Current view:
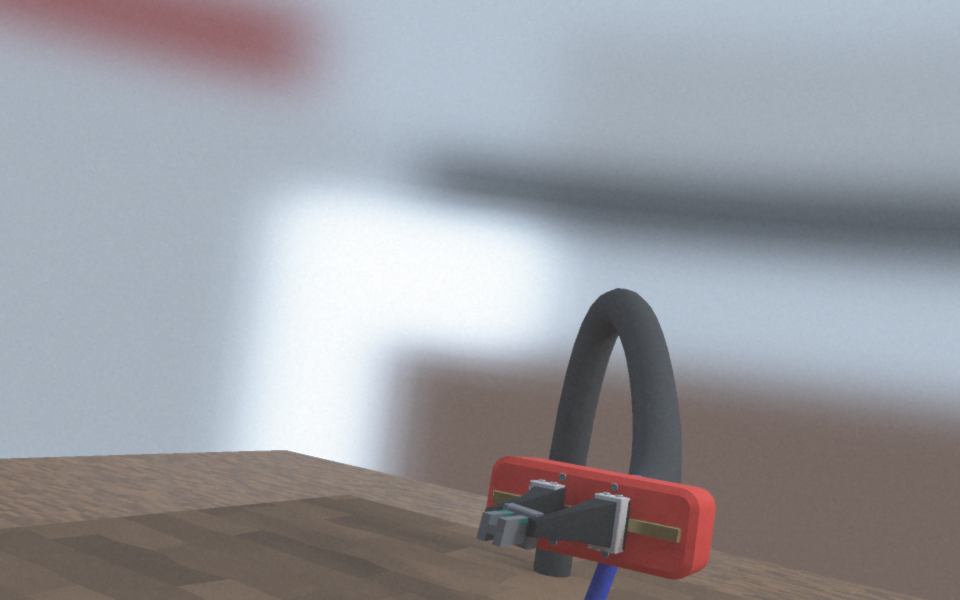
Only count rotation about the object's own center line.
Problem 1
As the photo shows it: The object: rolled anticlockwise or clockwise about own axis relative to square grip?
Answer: clockwise
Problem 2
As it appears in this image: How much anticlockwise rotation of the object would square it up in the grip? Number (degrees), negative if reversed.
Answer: +6
